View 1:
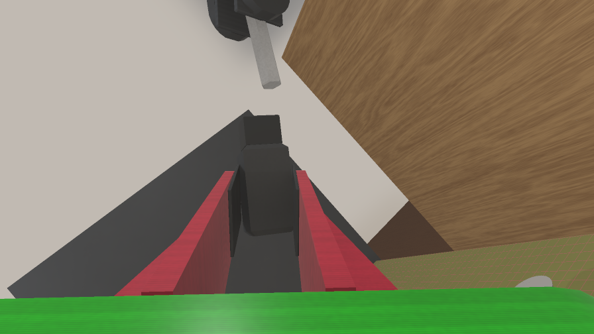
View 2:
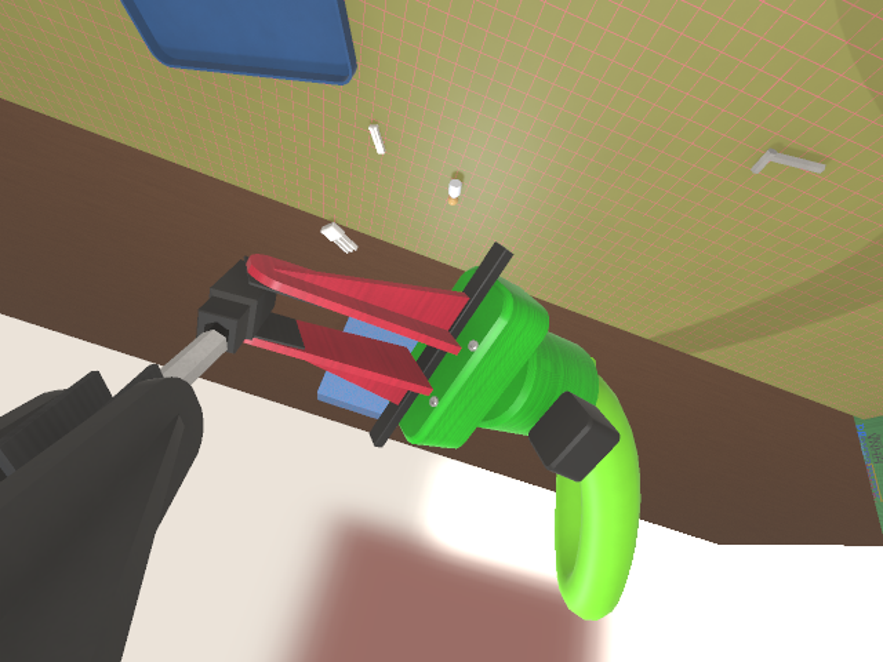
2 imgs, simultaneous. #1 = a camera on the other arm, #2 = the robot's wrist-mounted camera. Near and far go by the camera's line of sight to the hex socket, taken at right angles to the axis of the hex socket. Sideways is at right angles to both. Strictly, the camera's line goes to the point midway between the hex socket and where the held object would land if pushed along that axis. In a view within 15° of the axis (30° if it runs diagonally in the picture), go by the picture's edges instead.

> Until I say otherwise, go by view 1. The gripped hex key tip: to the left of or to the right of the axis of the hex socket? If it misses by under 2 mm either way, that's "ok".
Right
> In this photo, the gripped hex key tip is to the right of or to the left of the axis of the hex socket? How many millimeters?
Right, 6.1 mm
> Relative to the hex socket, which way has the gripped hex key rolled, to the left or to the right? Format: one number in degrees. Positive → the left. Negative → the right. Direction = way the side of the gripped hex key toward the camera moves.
-9
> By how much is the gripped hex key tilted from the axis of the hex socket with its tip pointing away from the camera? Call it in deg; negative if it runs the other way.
-7
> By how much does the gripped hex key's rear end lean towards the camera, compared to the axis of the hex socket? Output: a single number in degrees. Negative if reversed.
-7
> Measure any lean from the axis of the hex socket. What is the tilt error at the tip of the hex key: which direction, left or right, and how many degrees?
Right, 6°
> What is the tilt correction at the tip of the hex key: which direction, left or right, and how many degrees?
Left, 6°
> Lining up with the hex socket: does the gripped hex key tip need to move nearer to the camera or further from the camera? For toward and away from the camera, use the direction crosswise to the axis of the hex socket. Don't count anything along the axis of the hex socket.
Further
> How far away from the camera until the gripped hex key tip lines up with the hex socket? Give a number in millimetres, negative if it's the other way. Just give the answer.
2.4
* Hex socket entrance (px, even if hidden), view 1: [258, 119]
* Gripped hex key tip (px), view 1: [271, 85]
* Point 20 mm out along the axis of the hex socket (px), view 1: [252, 65]
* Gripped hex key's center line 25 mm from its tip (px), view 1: [257, 24]
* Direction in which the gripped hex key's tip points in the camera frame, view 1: [0.23, 0.94, -0.24]
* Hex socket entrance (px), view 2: [216, 332]
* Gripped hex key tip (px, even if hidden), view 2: [216, 340]
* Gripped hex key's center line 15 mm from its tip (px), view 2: [181, 372]
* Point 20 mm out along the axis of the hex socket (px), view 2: [184, 370]
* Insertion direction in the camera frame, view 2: [-0.05, -0.48, 0.87]
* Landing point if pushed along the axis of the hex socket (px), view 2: [231, 321]
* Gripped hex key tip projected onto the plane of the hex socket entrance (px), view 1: [275, 115]
